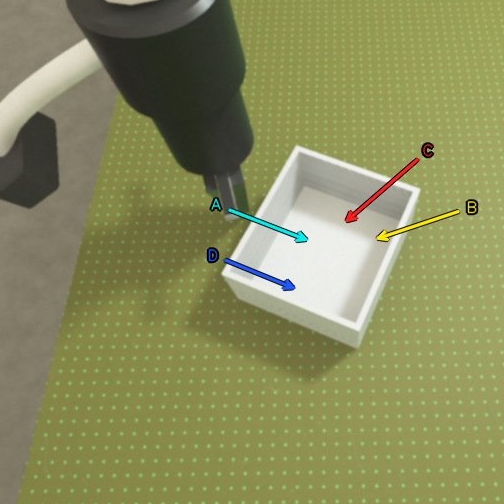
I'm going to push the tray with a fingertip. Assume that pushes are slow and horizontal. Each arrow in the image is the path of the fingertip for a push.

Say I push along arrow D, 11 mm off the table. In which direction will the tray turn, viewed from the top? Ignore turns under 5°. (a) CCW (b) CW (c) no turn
a
